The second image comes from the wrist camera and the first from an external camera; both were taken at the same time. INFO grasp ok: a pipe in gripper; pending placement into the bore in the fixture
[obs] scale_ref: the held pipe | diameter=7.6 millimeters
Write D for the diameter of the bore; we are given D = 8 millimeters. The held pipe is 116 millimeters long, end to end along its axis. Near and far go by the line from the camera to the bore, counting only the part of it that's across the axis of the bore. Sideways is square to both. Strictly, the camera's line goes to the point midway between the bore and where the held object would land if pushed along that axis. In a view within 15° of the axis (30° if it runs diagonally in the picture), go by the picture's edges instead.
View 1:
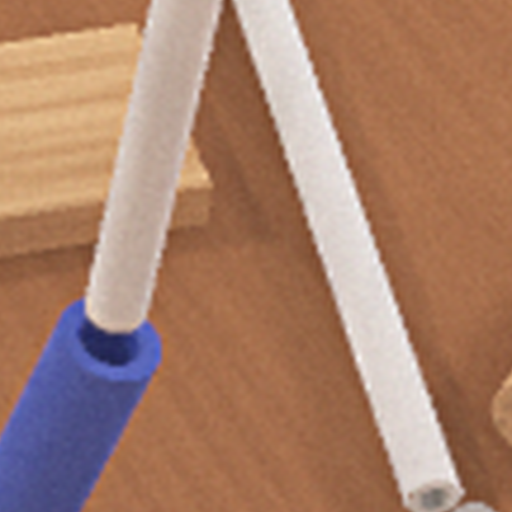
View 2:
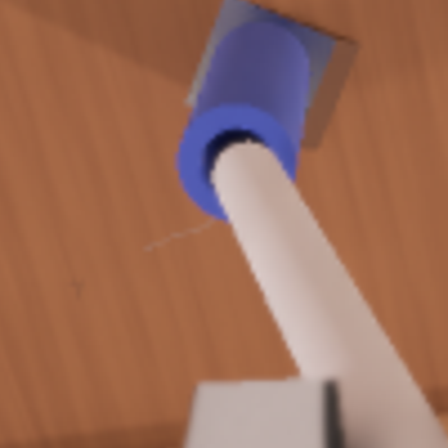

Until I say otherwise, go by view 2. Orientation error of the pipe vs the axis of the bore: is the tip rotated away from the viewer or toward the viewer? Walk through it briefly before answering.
Tip at (247, 176)
50 mm back along its center line: (324, 320)
If it were straight, that would be at (211, 331)
The difference has a component of 35.2 px toward the viewer
At about 10.9 px/mm, that's 35.2 / 10.9 = 3.2 mm
Its back end leans asin(3.2 / 50) = 4° that way, so its tip points away from the viewer
Answer: away
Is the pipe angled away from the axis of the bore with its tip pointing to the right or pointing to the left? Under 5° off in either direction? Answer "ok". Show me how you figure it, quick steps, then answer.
Tip at (247, 176)
50 mm back along its center line: (324, 320)
If it were straight, that would be at (211, 331)
The difference has a component of 107.4 px to the right
At about 11.53 px/mm, that's 107.4 / 11.53 = 9.3 mm
Its back end leans asin(9.3 / 50) = 11° that way, so its tip points to the left
Answer: left
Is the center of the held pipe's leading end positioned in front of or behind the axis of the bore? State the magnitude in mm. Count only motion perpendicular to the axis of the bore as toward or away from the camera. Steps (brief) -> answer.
View 2: tip at (247, 176), bore at (237, 164)
View 1: tip at (115, 308), bore at (110, 339)
Let g be the gap along the axis, d the offset away from view 2's camera, and s the offset to the right in view 2
s ≈ 1.4 mm
In view 2 it looks 1.0 mm out along the axis: 0.27 g + 0.96 d - 0.01 s = 1.0
In view 1 it looks 3.7 mm out along the axis: 0.72 g + 0.66 d - 0.23 s = 3.7
Solving: g = 6.2 mm, d = -0.7 mm
Answer: 0.7 mm in front
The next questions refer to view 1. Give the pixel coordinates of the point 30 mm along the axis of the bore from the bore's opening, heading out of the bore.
(192, 179)
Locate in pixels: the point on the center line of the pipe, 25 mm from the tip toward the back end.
(146, 177)
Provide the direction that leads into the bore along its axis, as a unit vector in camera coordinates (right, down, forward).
[-0.27, 0.67, 0.70]
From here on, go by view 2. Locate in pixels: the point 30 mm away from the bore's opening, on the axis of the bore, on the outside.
(216, 243)
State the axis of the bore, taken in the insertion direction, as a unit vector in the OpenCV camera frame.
[0.01, -0.46, 0.89]
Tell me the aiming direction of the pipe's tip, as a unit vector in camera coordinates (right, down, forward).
[-0.19, -0.44, 0.88]
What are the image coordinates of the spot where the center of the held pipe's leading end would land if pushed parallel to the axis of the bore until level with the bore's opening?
(250, 161)
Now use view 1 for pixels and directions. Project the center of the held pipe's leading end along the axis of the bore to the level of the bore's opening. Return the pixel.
(99, 340)
